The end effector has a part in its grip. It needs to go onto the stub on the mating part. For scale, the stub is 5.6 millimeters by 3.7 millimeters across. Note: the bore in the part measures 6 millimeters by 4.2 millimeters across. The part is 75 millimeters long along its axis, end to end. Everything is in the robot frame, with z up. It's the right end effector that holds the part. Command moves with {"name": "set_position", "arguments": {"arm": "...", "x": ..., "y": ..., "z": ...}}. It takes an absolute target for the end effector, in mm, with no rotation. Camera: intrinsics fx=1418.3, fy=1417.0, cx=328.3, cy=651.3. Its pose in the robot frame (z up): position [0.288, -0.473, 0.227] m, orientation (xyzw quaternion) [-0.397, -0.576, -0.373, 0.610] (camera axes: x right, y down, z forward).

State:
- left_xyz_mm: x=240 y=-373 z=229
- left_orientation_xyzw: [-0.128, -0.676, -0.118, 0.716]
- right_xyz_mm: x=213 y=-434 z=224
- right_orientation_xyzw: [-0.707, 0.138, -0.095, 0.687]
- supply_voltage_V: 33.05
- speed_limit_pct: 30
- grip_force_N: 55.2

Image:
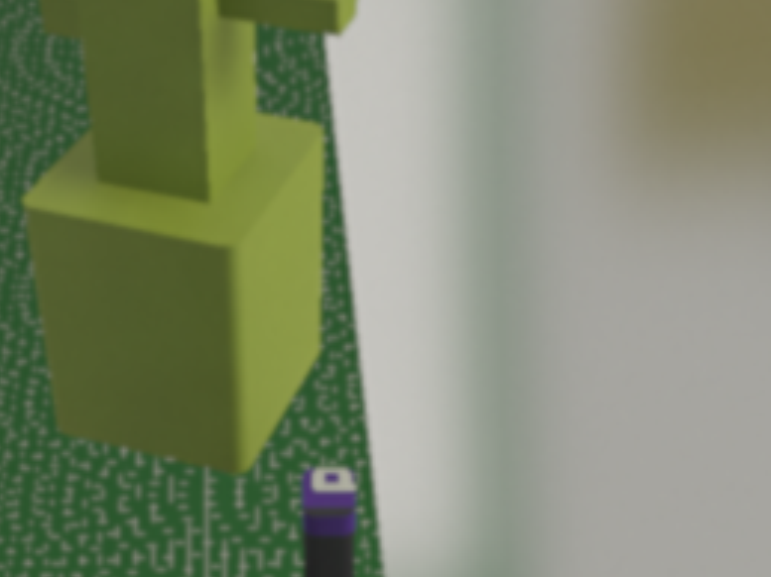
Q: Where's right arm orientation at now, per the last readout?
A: [-0.707, 0.138, -0.095, 0.687]
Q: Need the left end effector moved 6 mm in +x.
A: {"name": "set_position", "arguments": {"arm": "left", "x": 246, "y": -373, "z": 229}}
